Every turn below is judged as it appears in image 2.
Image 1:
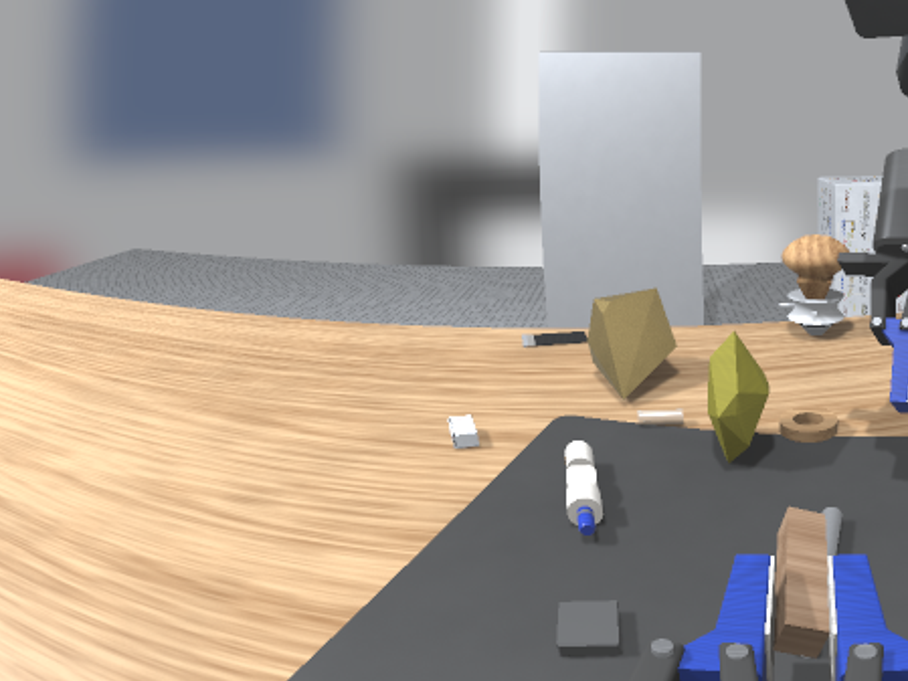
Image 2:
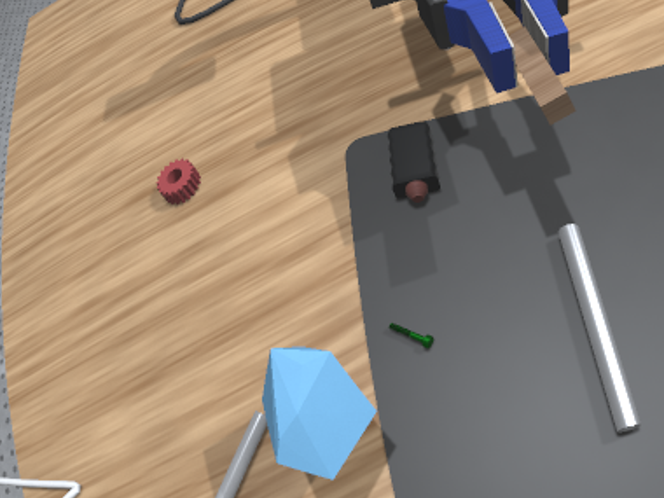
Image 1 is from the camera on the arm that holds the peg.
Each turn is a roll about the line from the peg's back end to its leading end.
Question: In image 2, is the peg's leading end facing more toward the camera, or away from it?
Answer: toward
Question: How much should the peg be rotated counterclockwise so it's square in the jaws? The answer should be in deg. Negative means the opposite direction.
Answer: -17
